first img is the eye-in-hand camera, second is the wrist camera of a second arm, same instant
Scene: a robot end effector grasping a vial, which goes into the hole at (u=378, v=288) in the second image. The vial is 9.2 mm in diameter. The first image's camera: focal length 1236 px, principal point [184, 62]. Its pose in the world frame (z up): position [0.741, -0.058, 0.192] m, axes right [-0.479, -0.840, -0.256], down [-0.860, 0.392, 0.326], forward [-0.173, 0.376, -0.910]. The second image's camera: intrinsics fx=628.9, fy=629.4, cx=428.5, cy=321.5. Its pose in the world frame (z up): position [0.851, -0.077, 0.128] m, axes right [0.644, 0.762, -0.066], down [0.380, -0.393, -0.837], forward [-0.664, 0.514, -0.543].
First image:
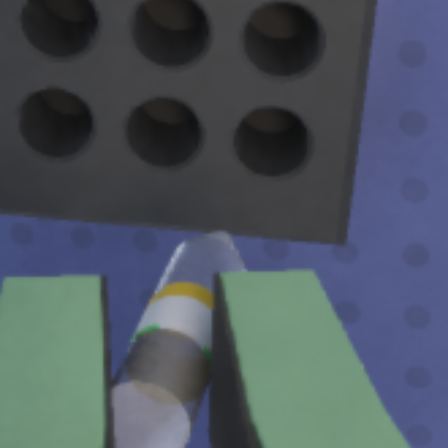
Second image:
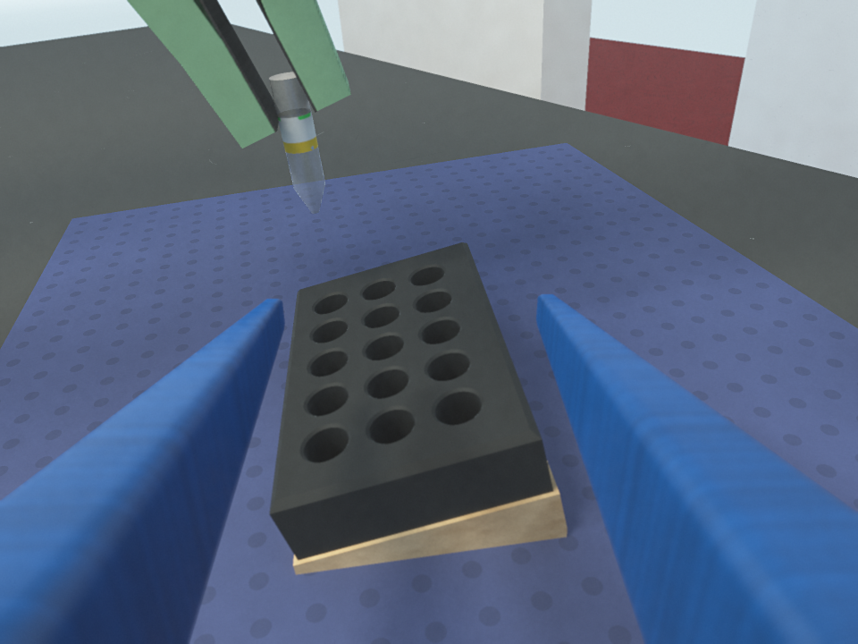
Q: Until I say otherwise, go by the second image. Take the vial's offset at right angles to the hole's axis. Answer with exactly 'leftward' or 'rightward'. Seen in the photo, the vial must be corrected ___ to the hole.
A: rightward

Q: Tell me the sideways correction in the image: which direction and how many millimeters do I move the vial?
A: Right, 10 mm
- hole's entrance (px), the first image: [162, 134]
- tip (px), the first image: [221, 238]
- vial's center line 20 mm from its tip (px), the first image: [186, 322]
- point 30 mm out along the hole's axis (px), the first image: [143, 229]
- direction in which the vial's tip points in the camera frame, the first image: [0.22, -0.33, 0.92]
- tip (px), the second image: [315, 212]
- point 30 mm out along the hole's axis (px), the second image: [348, 205]
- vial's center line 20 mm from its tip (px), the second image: [301, 145]
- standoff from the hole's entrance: 31 mm
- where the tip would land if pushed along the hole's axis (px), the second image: [348, 297]
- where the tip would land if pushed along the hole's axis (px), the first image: [229, 139]

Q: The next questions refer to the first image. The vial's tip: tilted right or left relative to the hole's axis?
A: right

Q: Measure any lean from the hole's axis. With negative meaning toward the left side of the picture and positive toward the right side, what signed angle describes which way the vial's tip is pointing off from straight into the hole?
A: +9°
